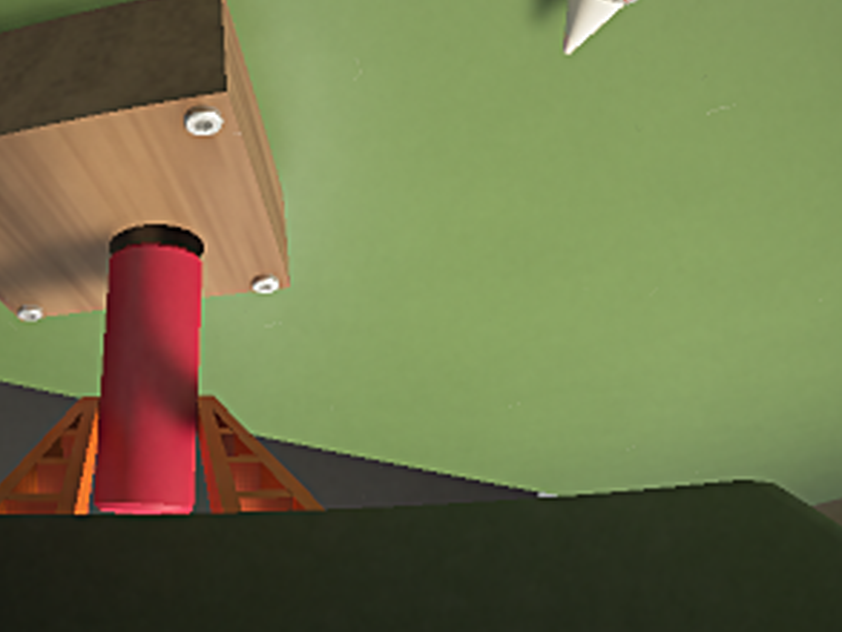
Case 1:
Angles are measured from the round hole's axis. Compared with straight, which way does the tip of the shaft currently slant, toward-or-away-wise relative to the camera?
Toward the camera

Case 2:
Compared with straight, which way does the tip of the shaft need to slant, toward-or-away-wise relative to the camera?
Away from the camera

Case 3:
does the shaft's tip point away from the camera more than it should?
no

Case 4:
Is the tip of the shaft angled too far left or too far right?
Too far right
